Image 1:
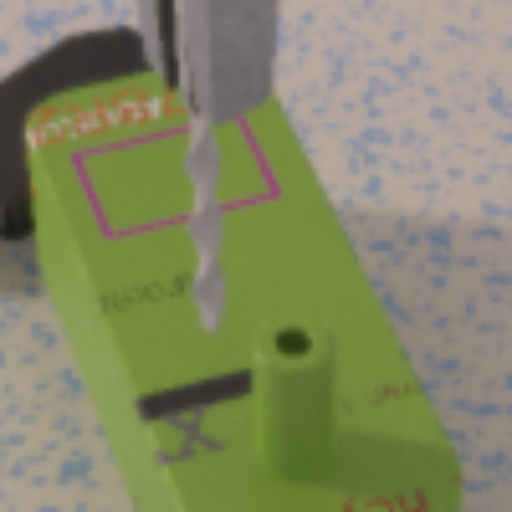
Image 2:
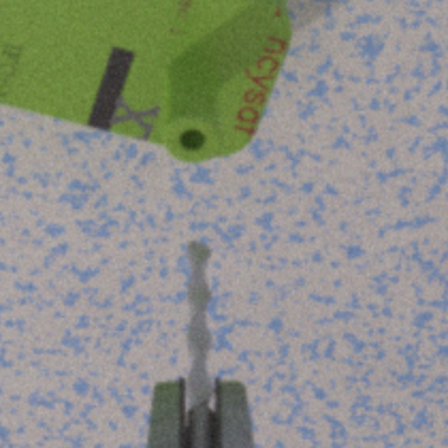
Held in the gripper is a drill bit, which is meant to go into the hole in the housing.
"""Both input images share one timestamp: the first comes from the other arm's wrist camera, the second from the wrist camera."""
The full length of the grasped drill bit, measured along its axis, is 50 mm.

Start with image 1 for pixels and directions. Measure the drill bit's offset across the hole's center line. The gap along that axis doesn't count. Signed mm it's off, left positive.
7.4 mm

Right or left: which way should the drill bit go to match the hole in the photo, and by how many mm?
Right, 7.4 mm

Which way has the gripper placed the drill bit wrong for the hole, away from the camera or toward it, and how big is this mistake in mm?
Toward the camera, 5.8 mm.

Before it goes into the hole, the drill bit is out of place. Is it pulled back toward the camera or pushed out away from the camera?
Pulled back

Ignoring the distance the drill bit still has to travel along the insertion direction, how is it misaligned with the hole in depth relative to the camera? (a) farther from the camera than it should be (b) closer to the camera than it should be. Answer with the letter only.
b
